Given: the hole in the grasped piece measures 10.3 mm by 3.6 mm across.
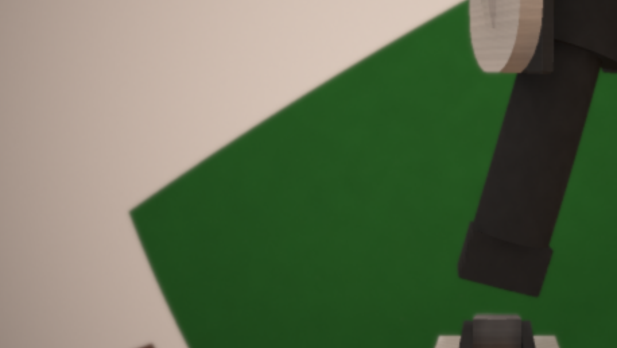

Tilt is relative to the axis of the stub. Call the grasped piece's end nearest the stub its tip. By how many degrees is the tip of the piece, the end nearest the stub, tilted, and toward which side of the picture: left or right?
16° to the left
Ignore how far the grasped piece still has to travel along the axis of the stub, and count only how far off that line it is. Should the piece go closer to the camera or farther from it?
Closer
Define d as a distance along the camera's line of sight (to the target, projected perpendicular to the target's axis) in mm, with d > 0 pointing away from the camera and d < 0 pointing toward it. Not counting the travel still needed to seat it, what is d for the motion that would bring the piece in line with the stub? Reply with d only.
-3.4
